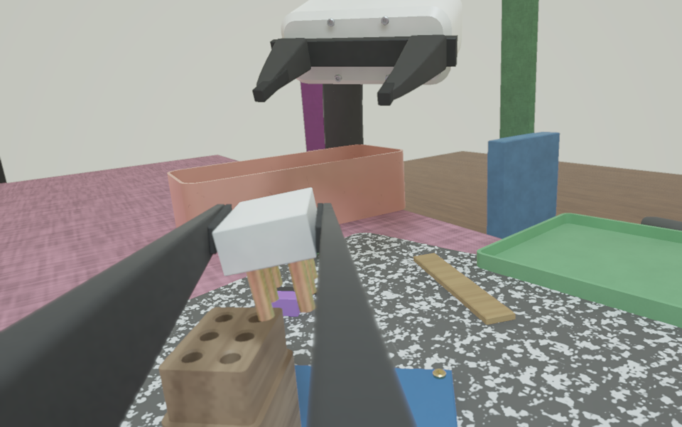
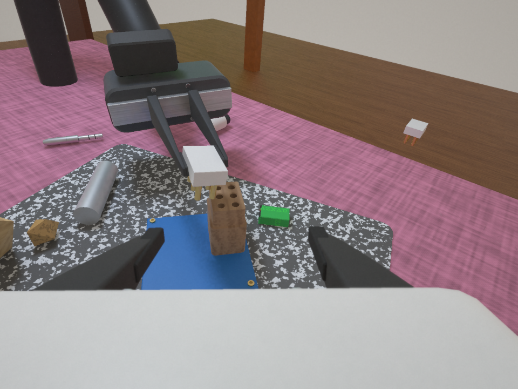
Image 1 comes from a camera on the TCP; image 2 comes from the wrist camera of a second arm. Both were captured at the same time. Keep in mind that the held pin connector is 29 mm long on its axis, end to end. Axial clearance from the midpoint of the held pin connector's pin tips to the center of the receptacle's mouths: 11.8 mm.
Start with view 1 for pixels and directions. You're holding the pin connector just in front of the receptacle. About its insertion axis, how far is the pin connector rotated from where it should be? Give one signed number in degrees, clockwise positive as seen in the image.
-10°

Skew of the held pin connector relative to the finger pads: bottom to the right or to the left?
Right

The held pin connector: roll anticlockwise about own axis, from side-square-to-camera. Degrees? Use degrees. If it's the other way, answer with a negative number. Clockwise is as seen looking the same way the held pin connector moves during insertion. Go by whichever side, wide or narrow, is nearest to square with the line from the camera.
-10

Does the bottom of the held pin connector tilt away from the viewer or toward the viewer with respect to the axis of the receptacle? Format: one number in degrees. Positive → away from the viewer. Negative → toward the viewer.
-3

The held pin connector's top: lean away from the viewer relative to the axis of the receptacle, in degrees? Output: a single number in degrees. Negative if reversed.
+3

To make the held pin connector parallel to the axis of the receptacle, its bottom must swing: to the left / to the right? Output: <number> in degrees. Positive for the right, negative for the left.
-7

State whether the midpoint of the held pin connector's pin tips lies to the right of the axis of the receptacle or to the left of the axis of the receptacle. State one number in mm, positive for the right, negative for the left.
+21.1
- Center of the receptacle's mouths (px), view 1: (226,335)
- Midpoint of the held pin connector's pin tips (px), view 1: (290,296)
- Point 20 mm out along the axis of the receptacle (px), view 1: (217,276)
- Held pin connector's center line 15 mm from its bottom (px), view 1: (279,251)
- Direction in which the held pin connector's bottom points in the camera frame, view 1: [0.20, 0.95, 0.23]
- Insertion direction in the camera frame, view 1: [0.07, 0.96, 0.26]
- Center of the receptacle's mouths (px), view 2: (226,195)
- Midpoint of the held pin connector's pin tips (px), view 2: (201,188)
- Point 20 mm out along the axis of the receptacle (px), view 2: (226,176)
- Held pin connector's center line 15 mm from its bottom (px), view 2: (202,173)
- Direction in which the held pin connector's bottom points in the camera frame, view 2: [-0.21, 0.78, 0.59]
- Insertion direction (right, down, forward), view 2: [-0.08, 0.78, 0.62]
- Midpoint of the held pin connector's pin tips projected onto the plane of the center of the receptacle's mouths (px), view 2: (201,200)
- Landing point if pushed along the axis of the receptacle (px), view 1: (294,330)
